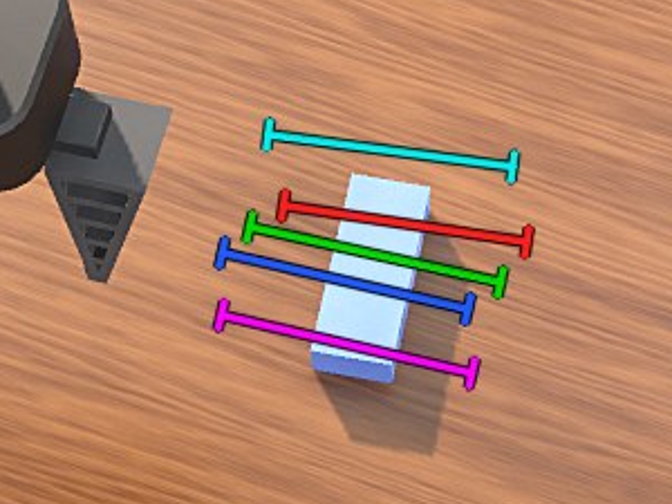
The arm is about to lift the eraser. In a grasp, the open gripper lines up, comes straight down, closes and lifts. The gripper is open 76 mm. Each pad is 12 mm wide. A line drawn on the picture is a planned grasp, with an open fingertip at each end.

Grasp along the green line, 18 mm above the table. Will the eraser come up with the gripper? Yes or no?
No
